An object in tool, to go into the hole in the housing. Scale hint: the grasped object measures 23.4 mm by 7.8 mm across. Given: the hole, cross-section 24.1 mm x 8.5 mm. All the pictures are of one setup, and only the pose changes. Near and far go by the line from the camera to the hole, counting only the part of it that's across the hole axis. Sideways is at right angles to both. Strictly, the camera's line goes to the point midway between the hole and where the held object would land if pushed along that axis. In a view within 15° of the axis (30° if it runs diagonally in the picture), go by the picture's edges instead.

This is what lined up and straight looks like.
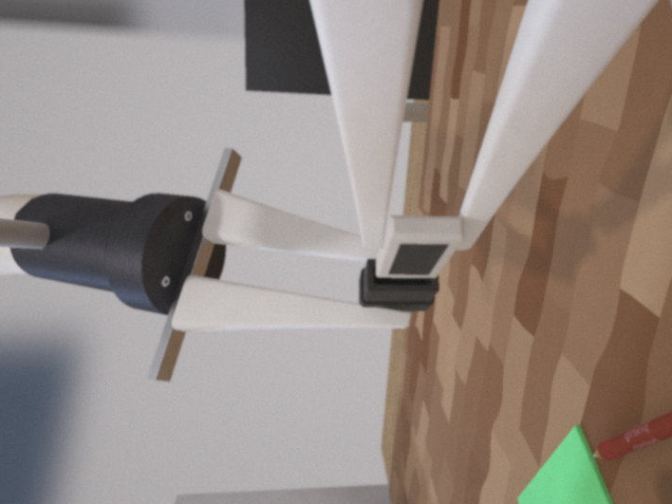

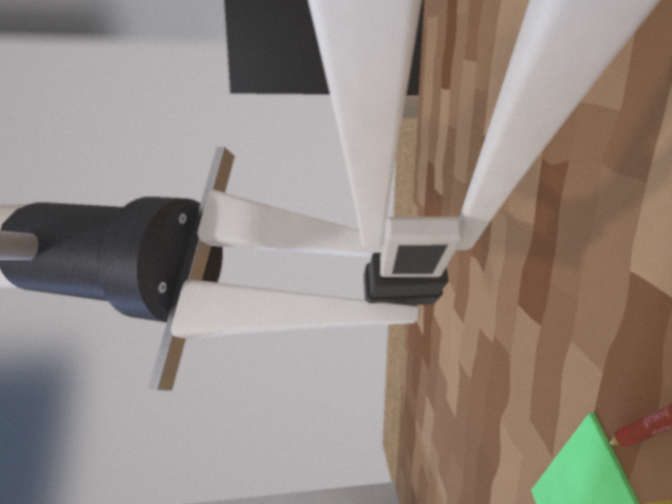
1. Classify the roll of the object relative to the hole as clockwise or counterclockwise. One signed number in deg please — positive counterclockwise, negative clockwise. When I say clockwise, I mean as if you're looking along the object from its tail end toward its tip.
-3
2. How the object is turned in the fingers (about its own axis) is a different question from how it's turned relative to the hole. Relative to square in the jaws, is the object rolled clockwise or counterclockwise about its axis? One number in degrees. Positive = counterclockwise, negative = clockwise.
0
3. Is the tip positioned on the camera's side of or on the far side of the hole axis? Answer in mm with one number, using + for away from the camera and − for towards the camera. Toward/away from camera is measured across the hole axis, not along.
0
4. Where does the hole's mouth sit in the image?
(410,267)
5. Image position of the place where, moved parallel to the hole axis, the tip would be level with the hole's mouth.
(410,268)
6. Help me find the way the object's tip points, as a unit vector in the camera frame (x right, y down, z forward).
[-0.01, 0.36, 0.93]
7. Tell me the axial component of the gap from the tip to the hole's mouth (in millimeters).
1

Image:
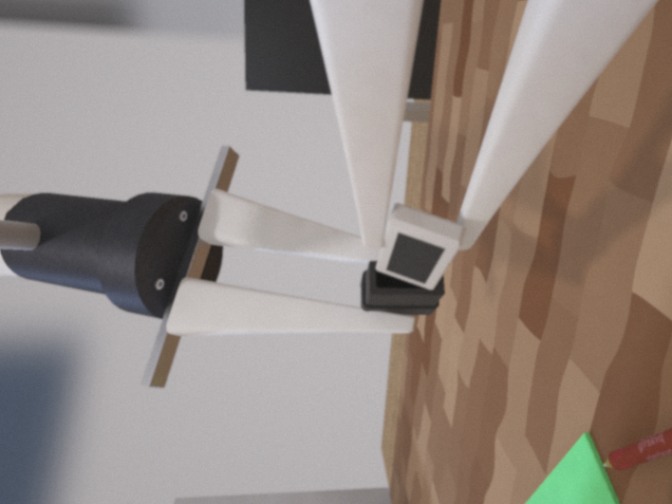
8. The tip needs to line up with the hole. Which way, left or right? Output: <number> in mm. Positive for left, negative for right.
-1
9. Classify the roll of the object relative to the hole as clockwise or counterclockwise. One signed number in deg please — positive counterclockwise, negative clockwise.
-20
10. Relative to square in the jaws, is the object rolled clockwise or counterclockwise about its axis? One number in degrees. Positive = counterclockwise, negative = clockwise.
-20
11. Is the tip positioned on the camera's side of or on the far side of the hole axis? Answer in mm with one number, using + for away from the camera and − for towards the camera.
+2
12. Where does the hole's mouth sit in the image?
(406,277)
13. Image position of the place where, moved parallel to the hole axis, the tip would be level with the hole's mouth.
(406,272)
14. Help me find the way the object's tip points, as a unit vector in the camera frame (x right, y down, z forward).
[-0.07, 0.43, 0.90]
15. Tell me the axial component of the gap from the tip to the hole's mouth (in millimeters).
0

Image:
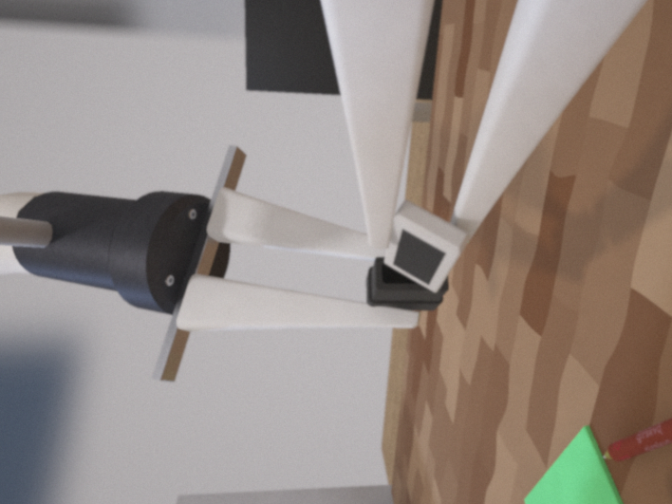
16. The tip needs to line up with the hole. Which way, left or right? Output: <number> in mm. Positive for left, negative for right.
0
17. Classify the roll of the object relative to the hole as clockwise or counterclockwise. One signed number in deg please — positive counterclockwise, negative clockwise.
-32
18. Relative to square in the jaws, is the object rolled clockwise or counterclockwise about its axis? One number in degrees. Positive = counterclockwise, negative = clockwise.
-32
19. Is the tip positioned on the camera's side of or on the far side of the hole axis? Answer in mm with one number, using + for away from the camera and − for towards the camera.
0
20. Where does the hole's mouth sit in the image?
(411,273)
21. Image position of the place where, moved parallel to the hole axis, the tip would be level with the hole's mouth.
(411,274)
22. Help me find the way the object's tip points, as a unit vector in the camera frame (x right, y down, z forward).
[-0.03, 0.40, 0.92]
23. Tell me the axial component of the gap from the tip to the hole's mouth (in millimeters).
5

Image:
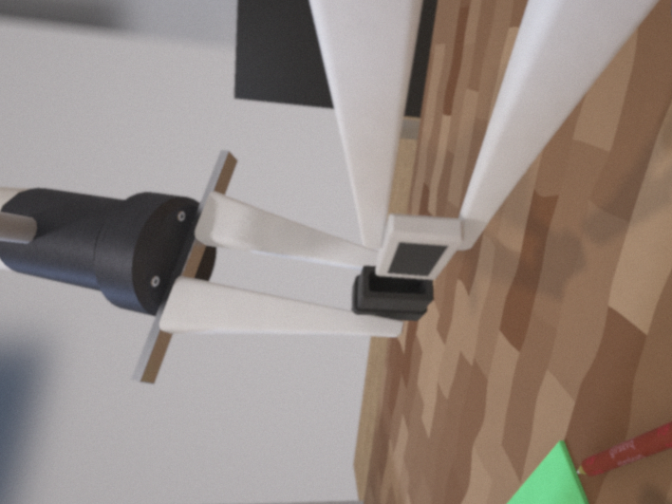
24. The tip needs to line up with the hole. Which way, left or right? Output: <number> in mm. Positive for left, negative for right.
+1
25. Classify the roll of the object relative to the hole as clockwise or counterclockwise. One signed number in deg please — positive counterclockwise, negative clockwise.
-2
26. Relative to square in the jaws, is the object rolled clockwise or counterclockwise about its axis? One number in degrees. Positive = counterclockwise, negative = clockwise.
-4
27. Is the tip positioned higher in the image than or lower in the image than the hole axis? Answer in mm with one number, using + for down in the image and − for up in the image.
-3
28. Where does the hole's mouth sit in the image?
(398,282)
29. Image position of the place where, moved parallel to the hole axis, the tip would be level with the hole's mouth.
(400,276)
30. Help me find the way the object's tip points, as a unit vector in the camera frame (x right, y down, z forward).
[-0.06, 0.38, 0.92]
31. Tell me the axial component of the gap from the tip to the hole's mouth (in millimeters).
10

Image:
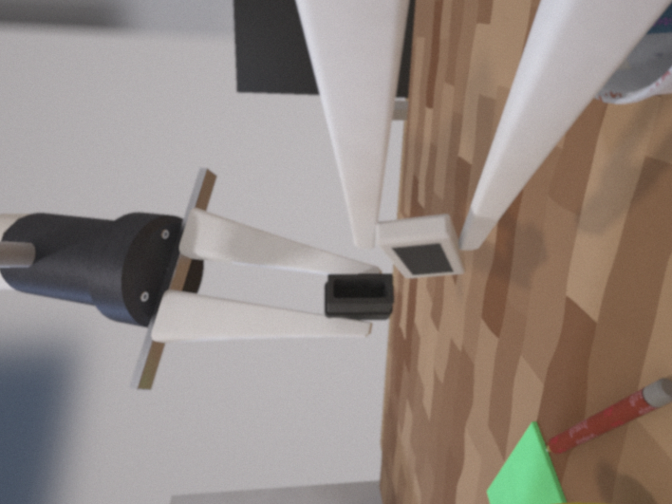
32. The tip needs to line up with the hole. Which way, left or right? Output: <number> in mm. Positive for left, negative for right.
+24
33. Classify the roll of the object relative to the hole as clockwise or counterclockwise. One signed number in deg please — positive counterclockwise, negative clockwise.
-1
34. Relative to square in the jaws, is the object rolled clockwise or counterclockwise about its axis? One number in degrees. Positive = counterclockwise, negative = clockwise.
0
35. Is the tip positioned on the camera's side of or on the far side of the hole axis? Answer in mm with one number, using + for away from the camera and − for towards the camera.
+13
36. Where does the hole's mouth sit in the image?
(360,288)
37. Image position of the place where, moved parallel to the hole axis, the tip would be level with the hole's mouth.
(421,286)
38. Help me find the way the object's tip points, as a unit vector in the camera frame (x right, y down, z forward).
[0.29, 0.35, 0.89]
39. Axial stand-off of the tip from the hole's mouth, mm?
Hard to tell from nearly end-on: probably 19 to 42 mm. A side view would settle it.

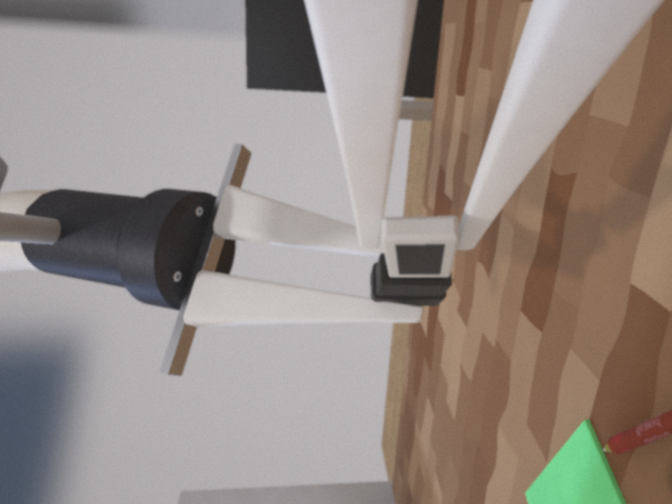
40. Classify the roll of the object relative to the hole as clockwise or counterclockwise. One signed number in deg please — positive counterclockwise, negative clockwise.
-1
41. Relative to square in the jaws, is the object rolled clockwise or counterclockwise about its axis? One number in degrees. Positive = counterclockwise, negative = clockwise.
-1
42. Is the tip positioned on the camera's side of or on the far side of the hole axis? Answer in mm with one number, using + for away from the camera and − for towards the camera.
-2
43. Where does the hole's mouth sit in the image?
(415,269)
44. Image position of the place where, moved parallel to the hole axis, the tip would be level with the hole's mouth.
(415,274)
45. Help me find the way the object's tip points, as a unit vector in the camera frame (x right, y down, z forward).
[0.10, 0.37, 0.92]
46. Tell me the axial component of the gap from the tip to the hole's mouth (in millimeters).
8

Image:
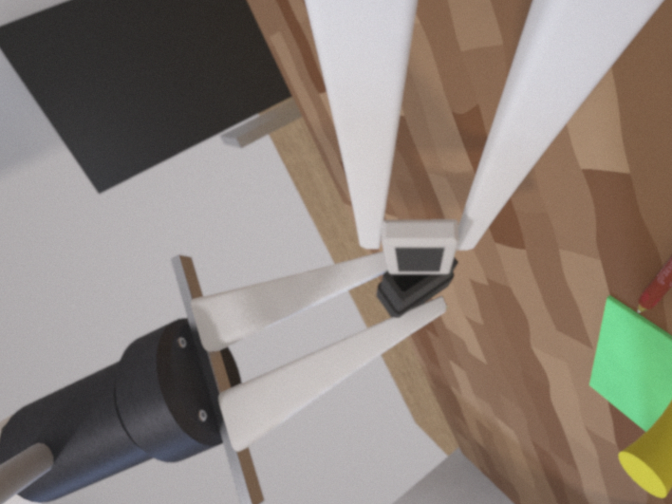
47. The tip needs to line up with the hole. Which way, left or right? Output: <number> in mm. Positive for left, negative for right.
-1
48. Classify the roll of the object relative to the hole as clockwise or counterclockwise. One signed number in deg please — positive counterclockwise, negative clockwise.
-36
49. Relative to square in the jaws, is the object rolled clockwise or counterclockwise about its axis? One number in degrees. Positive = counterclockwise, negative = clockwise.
-2
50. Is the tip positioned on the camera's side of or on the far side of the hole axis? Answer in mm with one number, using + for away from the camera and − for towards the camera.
-2
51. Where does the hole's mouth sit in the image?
(420,268)
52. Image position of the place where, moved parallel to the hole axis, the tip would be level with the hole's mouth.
(416,271)
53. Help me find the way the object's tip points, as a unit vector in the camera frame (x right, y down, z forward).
[0.10, 0.31, 0.94]
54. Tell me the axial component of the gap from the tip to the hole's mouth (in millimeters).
8
